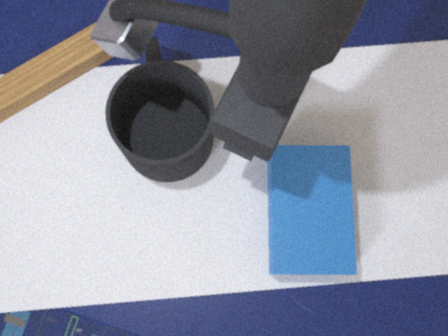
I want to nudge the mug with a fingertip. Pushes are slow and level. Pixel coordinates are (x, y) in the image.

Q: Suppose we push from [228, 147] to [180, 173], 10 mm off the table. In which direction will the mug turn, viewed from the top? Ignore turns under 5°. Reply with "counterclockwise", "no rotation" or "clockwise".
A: clockwise

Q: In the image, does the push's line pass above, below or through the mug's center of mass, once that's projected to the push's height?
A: Below it
